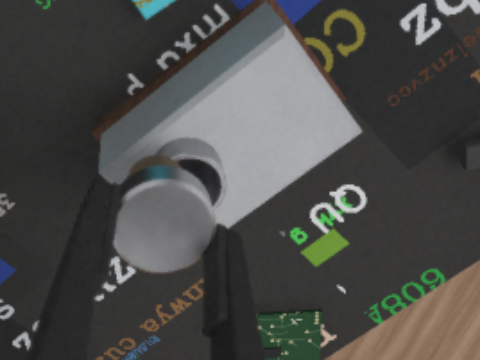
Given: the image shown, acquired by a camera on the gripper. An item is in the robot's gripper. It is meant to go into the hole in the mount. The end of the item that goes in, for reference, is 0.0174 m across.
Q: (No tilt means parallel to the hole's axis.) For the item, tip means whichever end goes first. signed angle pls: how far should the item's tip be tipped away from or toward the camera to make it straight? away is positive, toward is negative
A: -3°
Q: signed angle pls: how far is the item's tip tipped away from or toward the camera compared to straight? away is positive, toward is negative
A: +3°
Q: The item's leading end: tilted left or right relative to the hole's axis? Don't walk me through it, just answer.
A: left
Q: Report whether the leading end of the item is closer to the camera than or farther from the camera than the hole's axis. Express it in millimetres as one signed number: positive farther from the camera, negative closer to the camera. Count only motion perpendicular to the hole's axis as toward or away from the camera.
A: -4.8
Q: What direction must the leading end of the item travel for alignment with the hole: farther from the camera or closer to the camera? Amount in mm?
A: 4.8 mm farther
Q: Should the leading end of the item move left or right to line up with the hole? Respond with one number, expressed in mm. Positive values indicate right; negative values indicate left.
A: +8.6
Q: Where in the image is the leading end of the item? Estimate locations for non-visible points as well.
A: (156, 182)
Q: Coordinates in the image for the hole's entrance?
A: (189, 188)
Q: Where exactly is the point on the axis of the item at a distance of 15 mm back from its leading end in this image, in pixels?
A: (160, 207)
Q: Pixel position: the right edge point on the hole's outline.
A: (221, 183)
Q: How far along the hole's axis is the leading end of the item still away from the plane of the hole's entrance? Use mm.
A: 3.5 mm
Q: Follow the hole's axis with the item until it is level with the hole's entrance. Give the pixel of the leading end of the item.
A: (155, 176)
